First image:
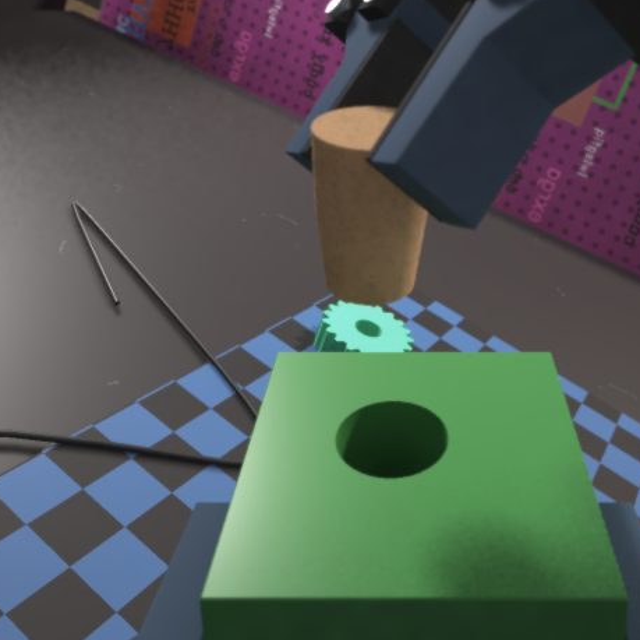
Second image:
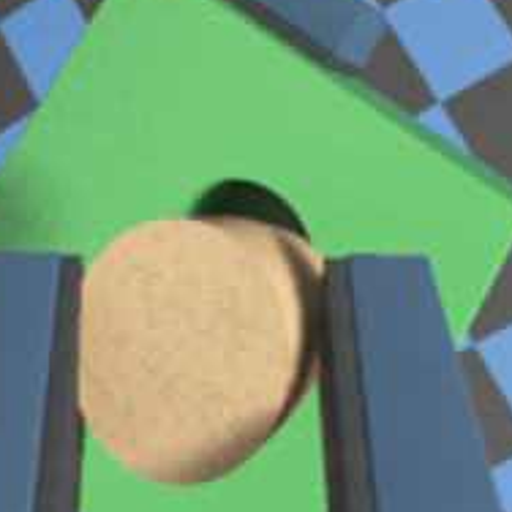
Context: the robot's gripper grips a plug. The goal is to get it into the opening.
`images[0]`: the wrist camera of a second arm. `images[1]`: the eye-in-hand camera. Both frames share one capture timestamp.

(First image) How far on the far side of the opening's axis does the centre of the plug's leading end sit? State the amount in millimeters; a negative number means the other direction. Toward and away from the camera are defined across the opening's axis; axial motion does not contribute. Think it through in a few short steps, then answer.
The first image: leading end at (370, 280), opening at (391, 436)
The second image: leading end at (266, 308), opening at (234, 267)
Let g be the gap along the axis, d the offset away from the first image's camera, and s the offset to the right in the first image
s ≈ -2.9 mm
In the first image it looks 21.5 mm out along the axis: 0.77 g + 0.63 d + 0.01 s = 21.5
In the second image it looks 4.0 mm across the axis (down is positive): 0.82 d + 0.57 s = 4.0
Solving: g = 22.3 mm, d = 6.9 mm
Answer: 6.9

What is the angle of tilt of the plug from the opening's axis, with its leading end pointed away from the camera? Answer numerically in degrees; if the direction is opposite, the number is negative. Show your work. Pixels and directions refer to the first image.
Leading end at (370, 280)
20 mm back along its center line: (373, 155)
If it were straight, that would be at (367, 151)
The difference has a component of 3.5 px towards the camera
At about 2.24 px/mm, that's 3.5 / 2.24 = 1.6 mm
Its back end leans asin(1.6 / 20) = 5° that way, so its leading end points away from the camera
Answer: 5

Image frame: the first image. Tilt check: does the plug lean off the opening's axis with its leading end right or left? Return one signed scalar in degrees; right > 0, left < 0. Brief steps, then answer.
Leading end at (370, 280)
20 mm back along its center line: (373, 155)
If it were straight, that would be at (367, 151)
The difference has a component of 5.5 px right
At about 7.2 px/mm, that's 5.5 / 7.2 = 0.8 mm
Its back end leans asin(0.8 / 20) = 2° that way, so its leading end points left
Answer: -2
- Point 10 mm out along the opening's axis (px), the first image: (391, 378)
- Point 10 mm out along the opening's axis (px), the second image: (213, 278)
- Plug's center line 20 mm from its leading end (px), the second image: (194, 339)
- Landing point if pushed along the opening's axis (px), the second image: (306, 280)
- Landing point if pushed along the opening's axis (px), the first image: (372, 407)

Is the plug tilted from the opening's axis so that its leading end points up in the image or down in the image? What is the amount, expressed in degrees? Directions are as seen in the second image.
0°

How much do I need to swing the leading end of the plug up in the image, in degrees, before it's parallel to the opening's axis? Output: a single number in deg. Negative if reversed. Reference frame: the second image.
0

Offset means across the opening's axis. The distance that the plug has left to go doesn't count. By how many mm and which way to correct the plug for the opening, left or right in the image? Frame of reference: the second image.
7.4 mm left

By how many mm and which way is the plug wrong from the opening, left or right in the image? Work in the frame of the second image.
7.4 mm right
